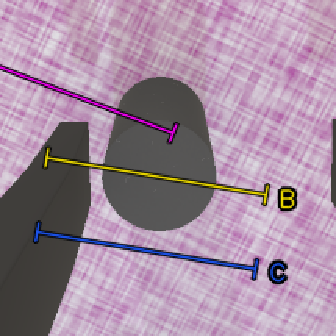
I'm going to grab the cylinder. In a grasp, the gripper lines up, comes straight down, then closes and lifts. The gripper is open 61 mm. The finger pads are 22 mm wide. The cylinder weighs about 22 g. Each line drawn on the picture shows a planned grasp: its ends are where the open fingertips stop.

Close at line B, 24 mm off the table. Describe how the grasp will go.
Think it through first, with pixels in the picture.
Open fingertips: [46, 157] and [265, 194]
Way in: clear.
The fingers overlap it by 15 mm from their tips.
Width at the pads: 27 mm
Once gripped, the pads press on it head-on.
Weight: about 22 g
Center of mass: [159, 145], 6 mm horizontally from the middle of where it's gripped
The pads can hold that.
Answer: It's held firmly, and lifts cleanly.
